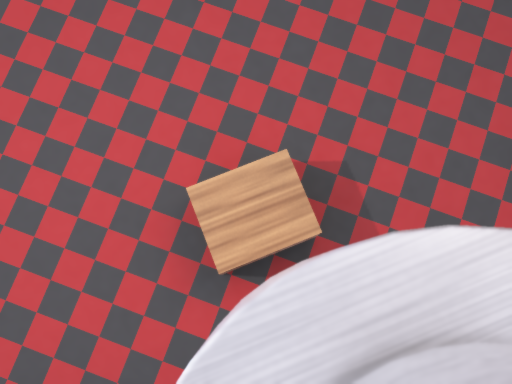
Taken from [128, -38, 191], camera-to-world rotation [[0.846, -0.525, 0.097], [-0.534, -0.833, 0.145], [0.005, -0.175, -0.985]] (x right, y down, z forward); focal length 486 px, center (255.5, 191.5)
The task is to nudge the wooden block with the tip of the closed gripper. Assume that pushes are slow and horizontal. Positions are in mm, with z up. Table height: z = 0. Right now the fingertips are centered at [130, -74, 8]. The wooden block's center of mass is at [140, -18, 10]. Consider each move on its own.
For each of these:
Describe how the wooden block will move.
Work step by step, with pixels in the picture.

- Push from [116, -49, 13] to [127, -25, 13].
Center of mass: [253, 213]
Path: [241, 322] to [233, 249]
Looking along the push, its line passes 9 mm left of the center of mass.
Pushing on the left turns it clockwise.
Answer: It slides, and turns clockwise by about 10° (seen from above).

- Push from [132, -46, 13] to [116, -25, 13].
Center of mass: [253, 213]
Path: [275, 290] to [206, 264]
Looking along the push, its line passes 24 mm left of the center of mass.
Pushing on the left turns it clockwise.
Answer: It slides, and turns clockwise by about 30° (seen from above).
